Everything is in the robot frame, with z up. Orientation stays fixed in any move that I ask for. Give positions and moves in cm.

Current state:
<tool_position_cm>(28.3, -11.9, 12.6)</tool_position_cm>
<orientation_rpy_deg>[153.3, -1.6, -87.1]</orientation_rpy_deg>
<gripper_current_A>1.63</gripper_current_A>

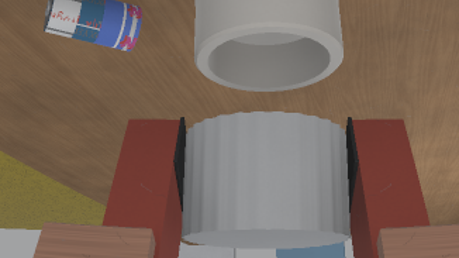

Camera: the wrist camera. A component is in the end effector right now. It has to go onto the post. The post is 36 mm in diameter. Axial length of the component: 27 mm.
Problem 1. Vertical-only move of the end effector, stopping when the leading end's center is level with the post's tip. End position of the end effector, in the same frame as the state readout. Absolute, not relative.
(28.3, -11.9, 11.4)
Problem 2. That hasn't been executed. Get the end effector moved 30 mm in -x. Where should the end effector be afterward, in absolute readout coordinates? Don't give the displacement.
(25.3, -11.9, 12.6)
